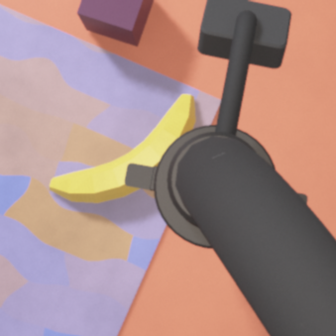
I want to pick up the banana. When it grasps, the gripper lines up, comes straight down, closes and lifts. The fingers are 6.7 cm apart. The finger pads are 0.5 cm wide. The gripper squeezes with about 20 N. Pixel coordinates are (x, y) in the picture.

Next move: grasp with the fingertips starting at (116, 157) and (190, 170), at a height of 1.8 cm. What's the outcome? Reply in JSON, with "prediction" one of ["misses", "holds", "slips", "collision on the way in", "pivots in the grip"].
{"prediction": "slips"}
